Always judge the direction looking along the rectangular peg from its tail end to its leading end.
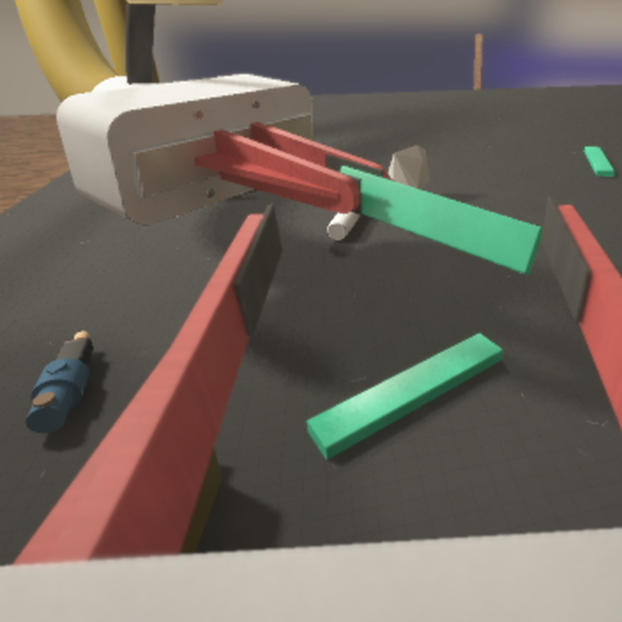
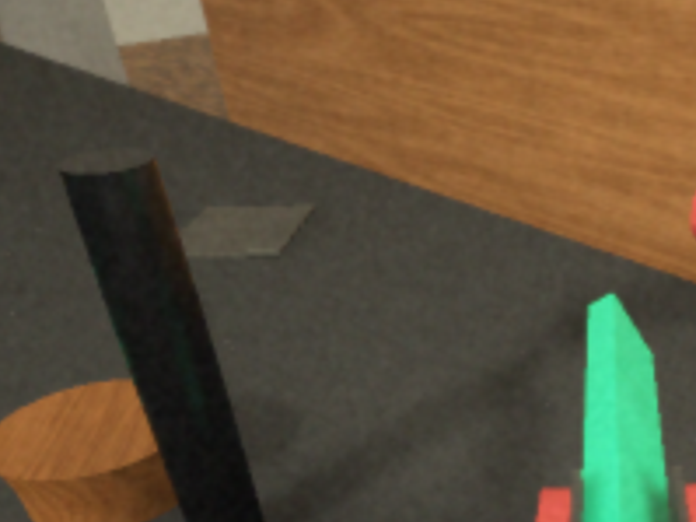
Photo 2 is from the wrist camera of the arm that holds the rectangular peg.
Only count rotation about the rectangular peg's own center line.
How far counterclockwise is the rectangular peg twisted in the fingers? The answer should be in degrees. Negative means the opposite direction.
30

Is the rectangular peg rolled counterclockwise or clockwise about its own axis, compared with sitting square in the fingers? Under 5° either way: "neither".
Counterclockwise

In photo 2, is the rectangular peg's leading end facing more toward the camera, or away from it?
Away
